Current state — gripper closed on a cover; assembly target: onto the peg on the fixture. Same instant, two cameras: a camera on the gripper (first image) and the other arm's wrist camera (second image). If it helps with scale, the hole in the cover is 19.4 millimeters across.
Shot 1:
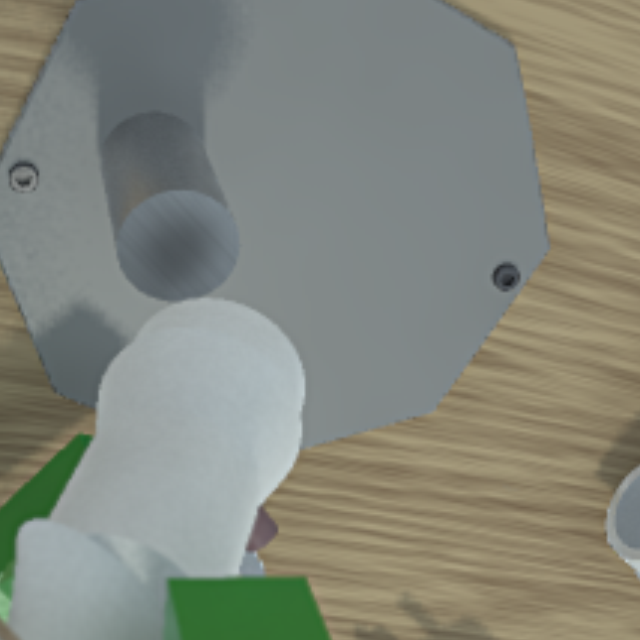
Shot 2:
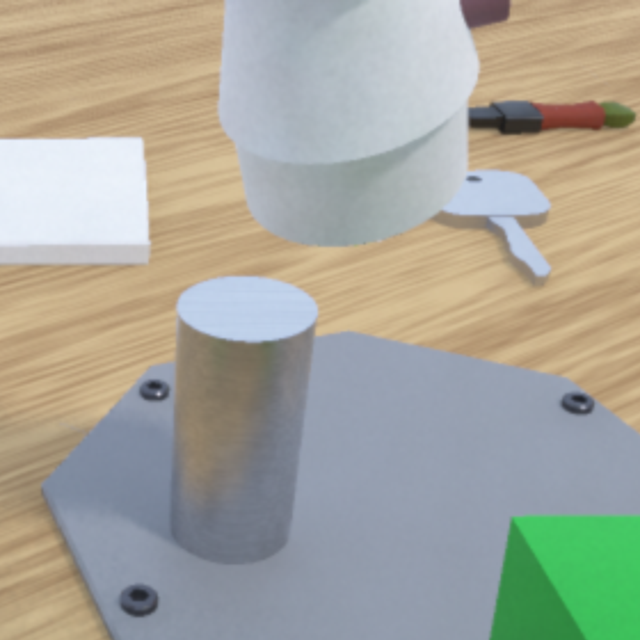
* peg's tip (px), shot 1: (178, 247)
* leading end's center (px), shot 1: (216, 379)
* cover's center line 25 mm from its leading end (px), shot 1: (174, 476)
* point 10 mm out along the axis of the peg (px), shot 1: (187, 277)
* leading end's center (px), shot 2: (353, 177)
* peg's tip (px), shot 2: (246, 307)
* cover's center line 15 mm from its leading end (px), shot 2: (341, 55)
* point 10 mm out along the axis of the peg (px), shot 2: (252, 233)
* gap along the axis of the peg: 19.0 mm
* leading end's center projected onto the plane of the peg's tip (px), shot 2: (333, 327)
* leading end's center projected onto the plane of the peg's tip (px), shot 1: (198, 314)
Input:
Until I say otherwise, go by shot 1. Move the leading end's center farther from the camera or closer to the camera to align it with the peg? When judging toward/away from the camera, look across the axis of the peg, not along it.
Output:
closer
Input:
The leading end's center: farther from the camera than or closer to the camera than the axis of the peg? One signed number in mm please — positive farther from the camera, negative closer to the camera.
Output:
11.6
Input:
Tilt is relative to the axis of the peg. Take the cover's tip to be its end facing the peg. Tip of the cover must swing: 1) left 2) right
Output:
1
